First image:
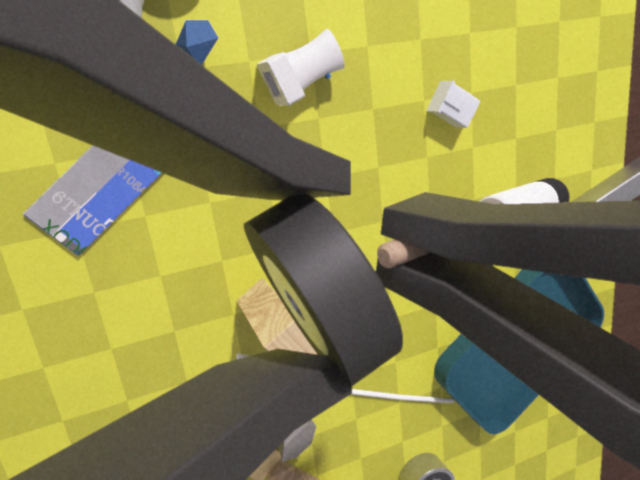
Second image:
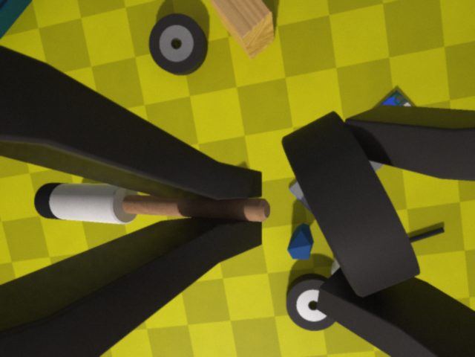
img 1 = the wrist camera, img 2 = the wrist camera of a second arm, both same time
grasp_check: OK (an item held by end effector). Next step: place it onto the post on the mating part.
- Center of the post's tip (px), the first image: (383, 256)
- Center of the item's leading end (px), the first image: (345, 272)
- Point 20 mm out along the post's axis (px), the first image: (328, 276)
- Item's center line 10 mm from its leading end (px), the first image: (311, 294)
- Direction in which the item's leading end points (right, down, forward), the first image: [0.83, -0.52, 0.21]
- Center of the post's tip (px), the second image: (267, 210)
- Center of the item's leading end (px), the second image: (319, 214)
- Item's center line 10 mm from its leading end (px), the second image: (354, 198)
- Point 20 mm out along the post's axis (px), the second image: (337, 213)
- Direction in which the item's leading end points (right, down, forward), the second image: [-0.87, 0.44, 0.21]
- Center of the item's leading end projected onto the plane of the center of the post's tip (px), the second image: (265, 212)
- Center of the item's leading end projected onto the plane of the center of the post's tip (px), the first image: (387, 256)

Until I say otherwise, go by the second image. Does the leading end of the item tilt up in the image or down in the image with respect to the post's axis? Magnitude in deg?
Down, 28°

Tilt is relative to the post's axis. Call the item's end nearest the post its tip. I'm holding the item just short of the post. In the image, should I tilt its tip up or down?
Up

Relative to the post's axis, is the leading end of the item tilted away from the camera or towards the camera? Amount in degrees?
Towards, 13°

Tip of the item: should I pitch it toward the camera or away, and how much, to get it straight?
Away, 13°

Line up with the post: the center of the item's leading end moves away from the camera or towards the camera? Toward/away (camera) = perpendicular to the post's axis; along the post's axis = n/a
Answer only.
Away

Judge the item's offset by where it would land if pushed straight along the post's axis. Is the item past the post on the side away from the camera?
No
